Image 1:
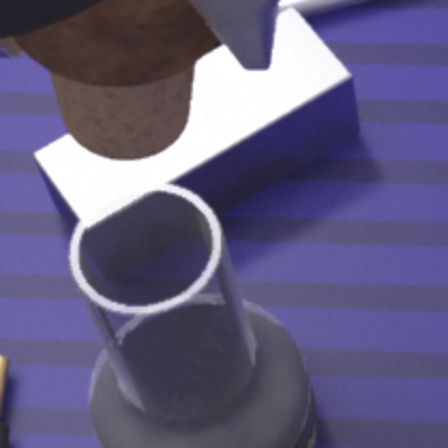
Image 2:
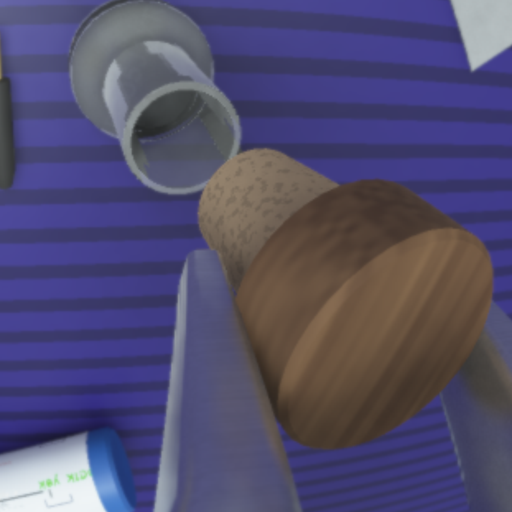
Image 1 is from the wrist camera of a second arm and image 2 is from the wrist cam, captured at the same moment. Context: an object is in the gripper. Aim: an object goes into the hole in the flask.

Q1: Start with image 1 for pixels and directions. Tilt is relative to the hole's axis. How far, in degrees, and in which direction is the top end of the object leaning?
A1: 9° to the right
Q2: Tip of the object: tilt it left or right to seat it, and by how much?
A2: Right by 9°
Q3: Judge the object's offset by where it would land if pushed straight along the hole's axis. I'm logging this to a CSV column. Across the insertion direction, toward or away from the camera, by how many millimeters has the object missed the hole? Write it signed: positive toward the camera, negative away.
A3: -1.4
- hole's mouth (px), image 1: x=145, y=247
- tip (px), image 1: x=126, y=109
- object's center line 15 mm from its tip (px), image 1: x=122, y=53
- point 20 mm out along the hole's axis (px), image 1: x=124, y=189
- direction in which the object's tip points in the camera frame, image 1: [-0.09, 0.46, 0.88]
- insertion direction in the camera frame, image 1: [0.06, 0.45, 0.89]
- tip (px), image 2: x=252, y=204
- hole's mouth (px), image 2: x=183, y=140
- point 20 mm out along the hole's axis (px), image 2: x=203, y=175
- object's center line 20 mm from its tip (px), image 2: x=307, y=258
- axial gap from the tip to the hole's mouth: 39.9 mm
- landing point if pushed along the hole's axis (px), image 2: x=200, y=127
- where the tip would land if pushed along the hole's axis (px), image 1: x=168, y=233
